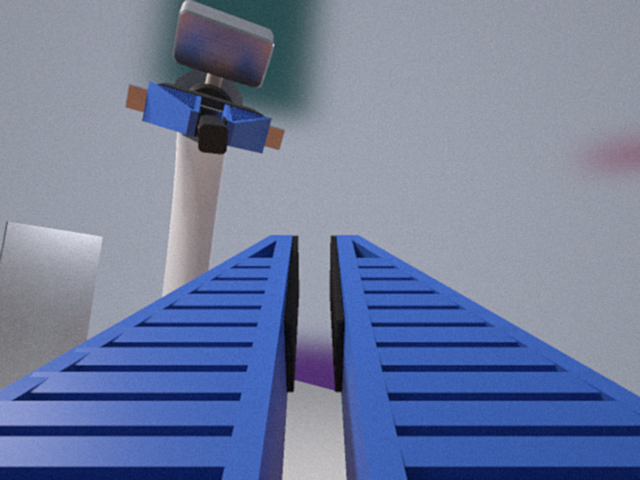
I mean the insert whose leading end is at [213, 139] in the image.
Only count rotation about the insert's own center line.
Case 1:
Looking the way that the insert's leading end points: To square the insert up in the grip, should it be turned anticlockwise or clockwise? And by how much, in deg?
9 degrees anticlockwise
